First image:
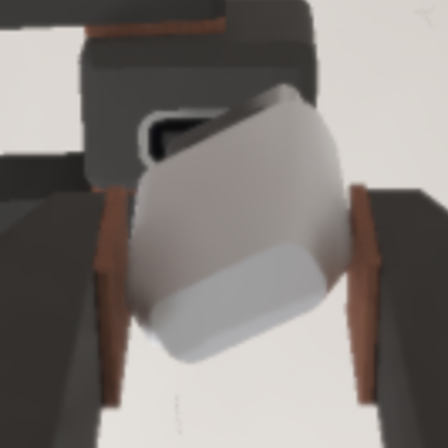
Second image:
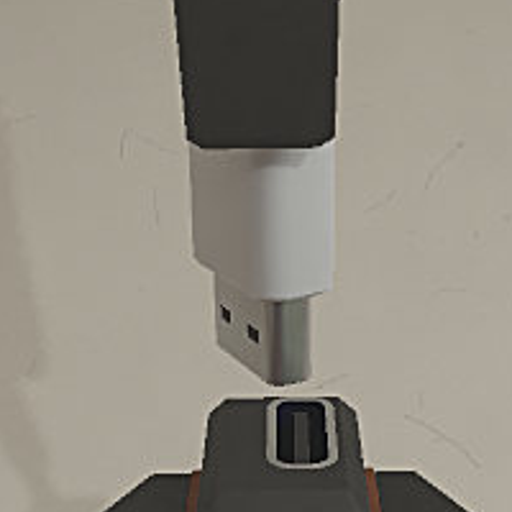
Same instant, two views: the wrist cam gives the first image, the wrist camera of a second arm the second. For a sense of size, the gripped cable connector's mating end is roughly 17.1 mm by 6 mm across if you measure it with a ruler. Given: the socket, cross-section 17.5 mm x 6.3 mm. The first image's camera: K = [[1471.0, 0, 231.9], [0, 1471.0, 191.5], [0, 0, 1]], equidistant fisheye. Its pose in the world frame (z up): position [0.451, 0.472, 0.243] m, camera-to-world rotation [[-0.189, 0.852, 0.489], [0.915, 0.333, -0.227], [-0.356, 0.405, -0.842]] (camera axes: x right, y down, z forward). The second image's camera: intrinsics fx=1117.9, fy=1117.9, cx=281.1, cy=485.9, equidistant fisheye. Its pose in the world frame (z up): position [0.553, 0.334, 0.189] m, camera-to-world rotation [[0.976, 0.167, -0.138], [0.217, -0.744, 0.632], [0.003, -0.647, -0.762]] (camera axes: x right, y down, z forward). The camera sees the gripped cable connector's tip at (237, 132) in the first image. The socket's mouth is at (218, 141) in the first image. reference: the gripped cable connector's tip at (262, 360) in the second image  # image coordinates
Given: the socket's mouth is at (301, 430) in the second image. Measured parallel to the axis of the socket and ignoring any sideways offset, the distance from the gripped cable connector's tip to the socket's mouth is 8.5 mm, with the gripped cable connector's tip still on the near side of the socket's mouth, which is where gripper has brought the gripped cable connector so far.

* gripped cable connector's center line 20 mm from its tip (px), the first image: (237, 204)
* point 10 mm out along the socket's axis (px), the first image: (215, 174)
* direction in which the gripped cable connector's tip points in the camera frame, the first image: [0.00, -0.41, 0.91]
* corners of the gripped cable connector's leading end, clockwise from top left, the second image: (211, 342), (253, 333), (317, 379), (272, 389)
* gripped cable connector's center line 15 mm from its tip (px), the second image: (259, 242)
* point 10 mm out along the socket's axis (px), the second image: (300, 356)
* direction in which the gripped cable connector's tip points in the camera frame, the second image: [0.01, 0.88, 0.48]
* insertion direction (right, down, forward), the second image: [0.01, 0.87, 0.50]
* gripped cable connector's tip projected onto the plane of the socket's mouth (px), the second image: (263, 422)
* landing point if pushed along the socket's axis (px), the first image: (238, 106)

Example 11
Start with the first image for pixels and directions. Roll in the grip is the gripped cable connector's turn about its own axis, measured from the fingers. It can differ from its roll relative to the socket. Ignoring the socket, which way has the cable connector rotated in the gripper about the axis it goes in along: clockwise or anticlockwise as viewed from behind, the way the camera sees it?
anticlockwise

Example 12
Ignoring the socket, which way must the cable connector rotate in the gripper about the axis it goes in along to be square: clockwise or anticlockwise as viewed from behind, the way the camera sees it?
clockwise

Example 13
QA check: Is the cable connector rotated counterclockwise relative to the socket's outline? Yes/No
Yes

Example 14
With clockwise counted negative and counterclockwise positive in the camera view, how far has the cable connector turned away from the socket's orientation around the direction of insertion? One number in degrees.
+27.5°

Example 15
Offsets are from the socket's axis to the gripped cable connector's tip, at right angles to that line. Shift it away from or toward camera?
Away

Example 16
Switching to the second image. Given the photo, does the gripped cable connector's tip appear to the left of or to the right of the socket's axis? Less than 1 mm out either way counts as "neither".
left

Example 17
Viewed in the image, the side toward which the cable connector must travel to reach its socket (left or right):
Right
